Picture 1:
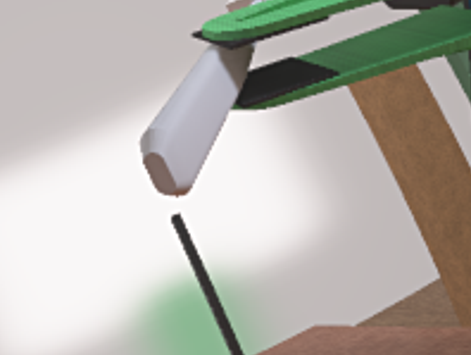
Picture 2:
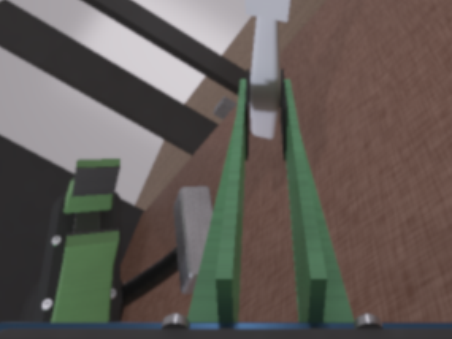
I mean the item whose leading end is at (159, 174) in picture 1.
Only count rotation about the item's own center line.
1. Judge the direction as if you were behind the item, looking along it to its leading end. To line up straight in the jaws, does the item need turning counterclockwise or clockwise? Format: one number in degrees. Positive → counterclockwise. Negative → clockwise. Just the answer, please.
+13
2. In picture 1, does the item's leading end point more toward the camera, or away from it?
toward
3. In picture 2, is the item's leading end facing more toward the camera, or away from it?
away
